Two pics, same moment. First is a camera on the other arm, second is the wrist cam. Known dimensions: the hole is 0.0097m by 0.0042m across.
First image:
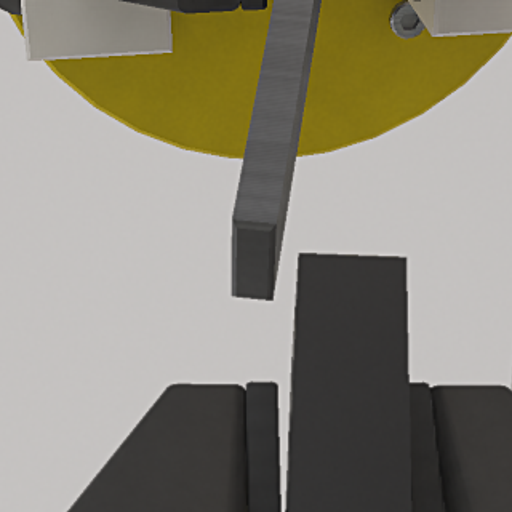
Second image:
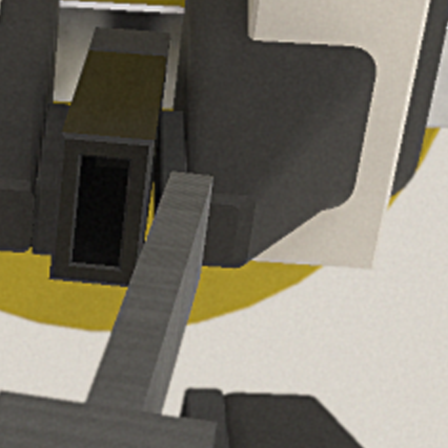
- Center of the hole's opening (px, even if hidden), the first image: [345, 308]
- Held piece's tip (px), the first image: [252, 265]
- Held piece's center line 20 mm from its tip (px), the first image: [282, 94]
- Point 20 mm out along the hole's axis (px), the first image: [348, 127]
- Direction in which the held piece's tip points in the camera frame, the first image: [-0.16, 0.81, -0.56]
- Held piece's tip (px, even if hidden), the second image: [186, 223]
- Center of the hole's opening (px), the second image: [100, 213]
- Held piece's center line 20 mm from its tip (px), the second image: [156, 317]
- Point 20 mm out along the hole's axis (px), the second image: [80, 300]
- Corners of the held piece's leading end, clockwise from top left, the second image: [177, 175], [207, 178], [196, 269], [166, 266]
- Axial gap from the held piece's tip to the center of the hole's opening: 3 mm
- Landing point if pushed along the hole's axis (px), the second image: [187, 210]
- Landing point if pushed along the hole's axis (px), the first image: [250, 296]
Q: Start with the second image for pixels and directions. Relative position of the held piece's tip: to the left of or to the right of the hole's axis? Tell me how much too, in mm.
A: 7 mm right
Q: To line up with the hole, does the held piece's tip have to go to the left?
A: Yes
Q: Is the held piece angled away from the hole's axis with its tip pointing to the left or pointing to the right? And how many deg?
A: 5 degrees right
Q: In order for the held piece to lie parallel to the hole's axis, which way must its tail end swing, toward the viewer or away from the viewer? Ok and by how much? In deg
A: 1 degree toward
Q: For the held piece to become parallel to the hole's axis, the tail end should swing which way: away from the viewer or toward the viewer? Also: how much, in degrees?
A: 1 degree toward
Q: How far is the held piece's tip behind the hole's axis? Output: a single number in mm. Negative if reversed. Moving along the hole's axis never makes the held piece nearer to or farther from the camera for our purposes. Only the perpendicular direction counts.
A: -1
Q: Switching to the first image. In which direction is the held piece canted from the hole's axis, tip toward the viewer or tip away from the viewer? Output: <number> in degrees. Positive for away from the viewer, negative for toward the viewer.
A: -1
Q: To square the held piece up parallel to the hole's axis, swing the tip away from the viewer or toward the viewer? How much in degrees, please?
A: 1 degree away
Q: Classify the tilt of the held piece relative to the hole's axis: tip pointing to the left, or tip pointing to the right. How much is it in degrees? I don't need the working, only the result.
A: 5 degrees left
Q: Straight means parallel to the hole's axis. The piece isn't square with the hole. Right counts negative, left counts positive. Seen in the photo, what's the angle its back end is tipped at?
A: -5°
